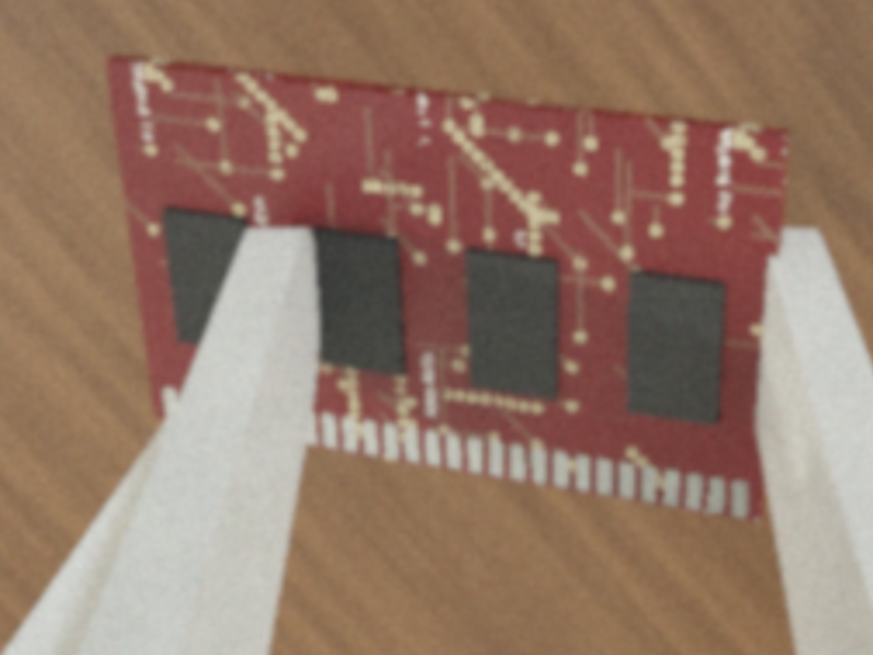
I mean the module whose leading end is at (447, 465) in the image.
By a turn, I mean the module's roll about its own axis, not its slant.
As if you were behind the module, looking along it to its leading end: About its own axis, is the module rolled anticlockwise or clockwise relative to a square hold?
clockwise

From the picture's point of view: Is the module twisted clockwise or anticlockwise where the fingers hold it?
clockwise

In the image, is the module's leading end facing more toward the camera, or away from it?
away
